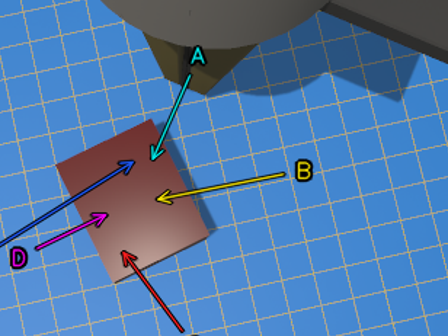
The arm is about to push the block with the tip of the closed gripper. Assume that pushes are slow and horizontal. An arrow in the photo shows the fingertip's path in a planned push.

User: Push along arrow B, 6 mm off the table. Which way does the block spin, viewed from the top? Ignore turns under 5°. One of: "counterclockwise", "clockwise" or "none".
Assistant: none
